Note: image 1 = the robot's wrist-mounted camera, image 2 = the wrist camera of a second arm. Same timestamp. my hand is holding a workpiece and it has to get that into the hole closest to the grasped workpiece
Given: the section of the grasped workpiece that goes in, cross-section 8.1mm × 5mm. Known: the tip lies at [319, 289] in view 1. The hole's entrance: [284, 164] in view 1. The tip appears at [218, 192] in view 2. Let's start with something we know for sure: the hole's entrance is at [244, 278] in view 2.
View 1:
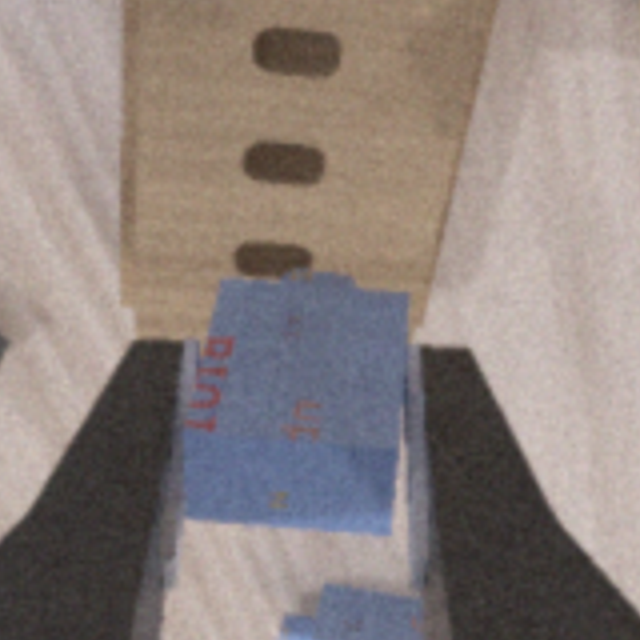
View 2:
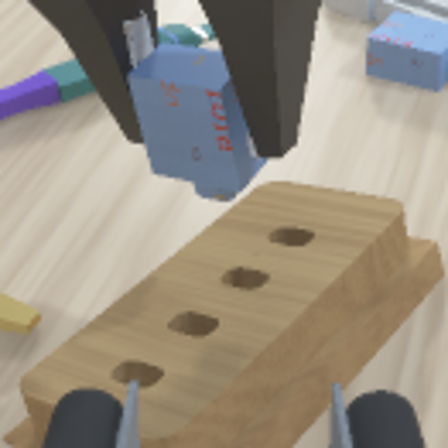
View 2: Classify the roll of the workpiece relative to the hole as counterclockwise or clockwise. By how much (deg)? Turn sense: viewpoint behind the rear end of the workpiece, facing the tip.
Counterclockwise, 4.0°
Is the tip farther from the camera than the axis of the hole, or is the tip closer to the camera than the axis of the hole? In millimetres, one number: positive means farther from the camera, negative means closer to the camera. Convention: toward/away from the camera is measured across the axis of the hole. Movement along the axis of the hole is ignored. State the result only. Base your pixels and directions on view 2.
4.9
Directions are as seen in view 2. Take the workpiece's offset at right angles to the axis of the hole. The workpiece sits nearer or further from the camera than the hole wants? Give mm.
Further, 4.9 mm.
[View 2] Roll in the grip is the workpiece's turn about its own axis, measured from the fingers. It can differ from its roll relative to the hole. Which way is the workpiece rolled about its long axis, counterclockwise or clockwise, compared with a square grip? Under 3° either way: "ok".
ok
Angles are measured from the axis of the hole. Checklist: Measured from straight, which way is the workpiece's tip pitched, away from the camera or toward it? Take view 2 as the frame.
The tip is pitched 9.0° away from the camera.
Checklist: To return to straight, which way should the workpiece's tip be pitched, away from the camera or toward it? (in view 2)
The tip should be pitched 9.0° toward the camera.
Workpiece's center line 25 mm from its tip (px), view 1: [291, 472]
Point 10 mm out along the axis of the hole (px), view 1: [281, 228]
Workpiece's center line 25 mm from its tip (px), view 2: [191, 72]
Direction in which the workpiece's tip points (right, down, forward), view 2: [0.17, 0.83, 0.53]
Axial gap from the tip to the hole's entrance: 15.7 mm
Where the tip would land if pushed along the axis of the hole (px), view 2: [233, 266]
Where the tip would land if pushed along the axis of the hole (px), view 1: [322, 184]
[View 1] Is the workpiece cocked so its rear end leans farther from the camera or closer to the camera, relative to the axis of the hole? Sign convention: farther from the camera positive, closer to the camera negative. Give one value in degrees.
-7.7
